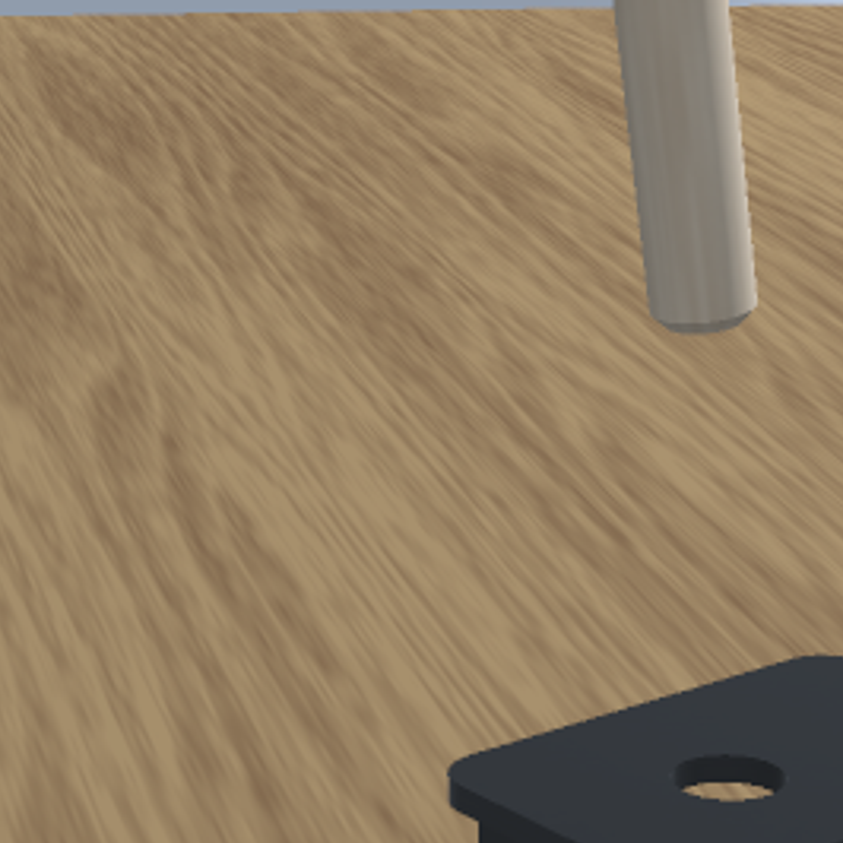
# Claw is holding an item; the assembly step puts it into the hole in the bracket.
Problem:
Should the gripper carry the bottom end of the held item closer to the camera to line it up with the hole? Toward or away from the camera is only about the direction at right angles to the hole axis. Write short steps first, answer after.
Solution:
Lower end at (705, 322), hole at (728, 777)
Gap along the axis ≈ 32.1 mm
Pushed straight in, it lands at (696, 769)
Its miss has a component of 6.8 px farther from the camera
Scale that way ≈ 5.33 px/mm
Offset = 6.8 / 5.33 = 1.3 mm
Final answer: Yes
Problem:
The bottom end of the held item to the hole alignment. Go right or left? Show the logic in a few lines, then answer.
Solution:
Lower end at (705, 322), hole at (728, 777)
Gap along the axis ≈ 32.1 mm
Pushed straight in, it lands at (696, 769)
Its miss has a component of 32.9 px left
Scale that way ≈ 13.88 px/mm
Offset = 32.9 / 13.88 = 2.4 mm
Final answer: Right
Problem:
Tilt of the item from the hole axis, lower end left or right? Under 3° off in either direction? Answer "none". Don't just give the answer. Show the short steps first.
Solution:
Lower end at (705, 322)
10 mm back along its center line: (688, 170)
If it were straight, that would be at (708, 168)
The difference has a component of 19.4 px left
At about 15.37 px/mm, that's 19.4 / 15.37 = 1.3 mm
Its rear end leans asin(1.3 / 10) = 7° that way, so its lower end points right
Final answer: Right
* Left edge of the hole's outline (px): (670, 775)
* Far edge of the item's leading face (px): (705, 311)
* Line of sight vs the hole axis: 68°
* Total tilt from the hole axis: 8°
